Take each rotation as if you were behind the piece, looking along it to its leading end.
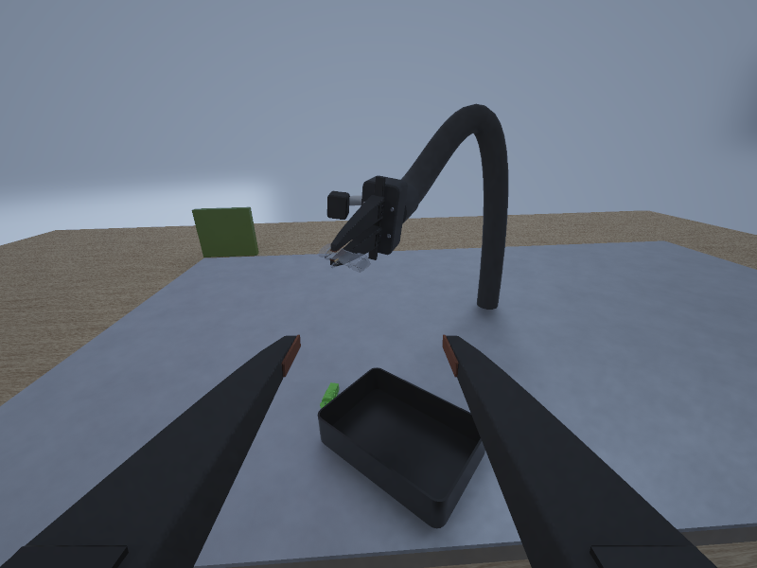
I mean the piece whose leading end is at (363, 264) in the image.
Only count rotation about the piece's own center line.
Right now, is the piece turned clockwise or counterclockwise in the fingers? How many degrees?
Clockwise, 24.5 degrees
